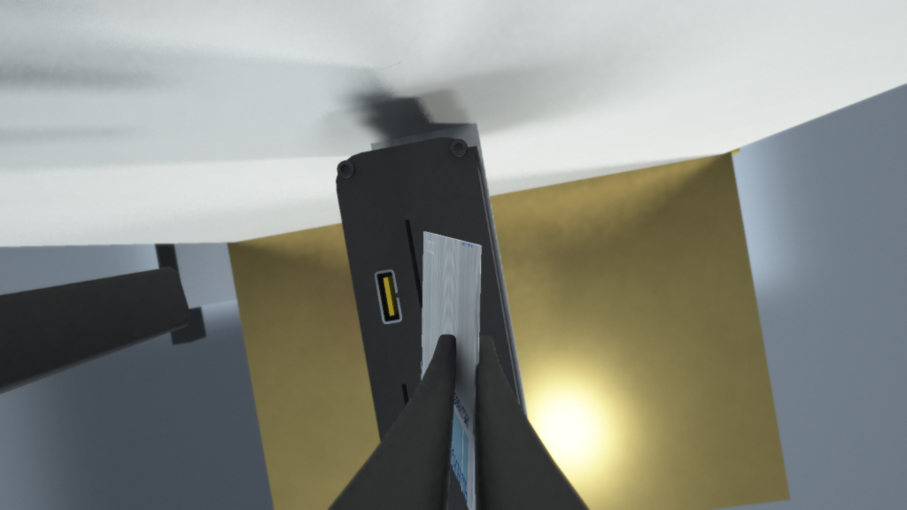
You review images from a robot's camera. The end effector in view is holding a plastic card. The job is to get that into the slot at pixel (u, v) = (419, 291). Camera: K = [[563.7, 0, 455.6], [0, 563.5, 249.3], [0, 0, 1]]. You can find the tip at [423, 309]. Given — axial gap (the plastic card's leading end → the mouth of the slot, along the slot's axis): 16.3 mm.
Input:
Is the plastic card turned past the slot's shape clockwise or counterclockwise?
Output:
clockwise

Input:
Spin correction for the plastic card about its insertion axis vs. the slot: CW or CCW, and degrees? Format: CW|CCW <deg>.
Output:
CCW 11

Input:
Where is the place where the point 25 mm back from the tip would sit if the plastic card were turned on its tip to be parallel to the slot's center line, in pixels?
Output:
[411, 319]

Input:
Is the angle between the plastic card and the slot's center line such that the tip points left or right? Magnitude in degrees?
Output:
15° left

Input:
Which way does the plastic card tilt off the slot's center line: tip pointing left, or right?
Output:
Left

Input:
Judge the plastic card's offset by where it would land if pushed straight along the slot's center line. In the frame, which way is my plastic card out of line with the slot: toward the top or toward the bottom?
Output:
bottom

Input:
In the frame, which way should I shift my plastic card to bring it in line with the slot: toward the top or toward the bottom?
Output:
top

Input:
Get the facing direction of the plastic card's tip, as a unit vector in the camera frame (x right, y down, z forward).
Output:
[-0.18, -0.06, 0.98]

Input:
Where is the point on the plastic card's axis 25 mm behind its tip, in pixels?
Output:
[433, 323]

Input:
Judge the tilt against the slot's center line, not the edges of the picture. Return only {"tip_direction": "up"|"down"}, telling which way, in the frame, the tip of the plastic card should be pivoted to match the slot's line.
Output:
{"tip_direction": "down"}

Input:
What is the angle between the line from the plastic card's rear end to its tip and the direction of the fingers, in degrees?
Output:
14

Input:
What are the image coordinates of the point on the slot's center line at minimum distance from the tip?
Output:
[412, 296]

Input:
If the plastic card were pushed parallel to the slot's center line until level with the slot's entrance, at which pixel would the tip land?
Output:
[429, 303]
